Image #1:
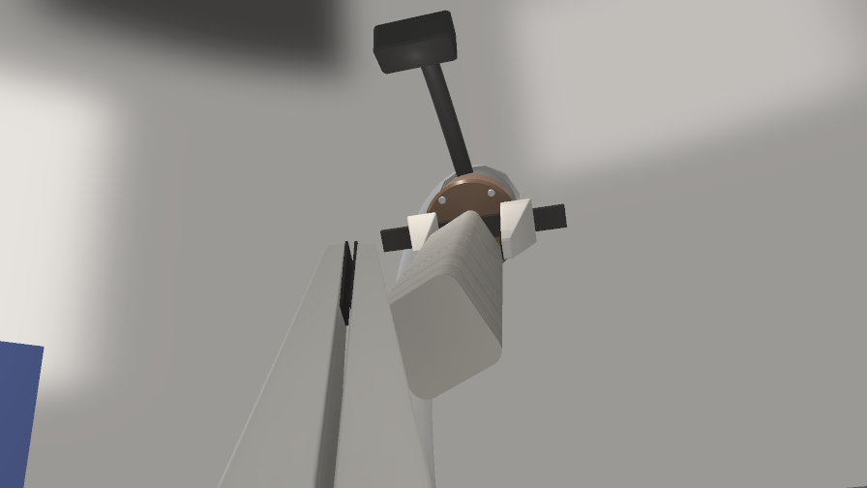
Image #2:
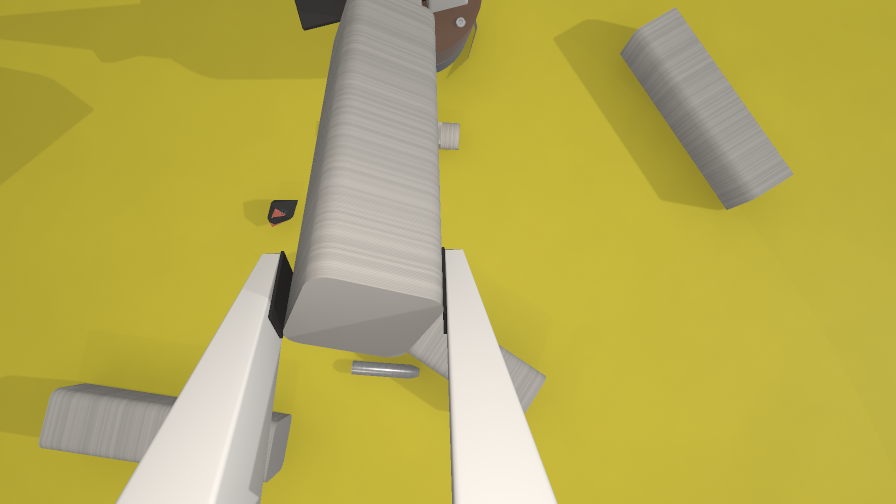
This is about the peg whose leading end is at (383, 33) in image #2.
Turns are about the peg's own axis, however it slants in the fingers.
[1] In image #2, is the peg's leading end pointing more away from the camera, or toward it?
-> away
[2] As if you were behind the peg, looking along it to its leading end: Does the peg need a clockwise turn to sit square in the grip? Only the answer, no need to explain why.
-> no
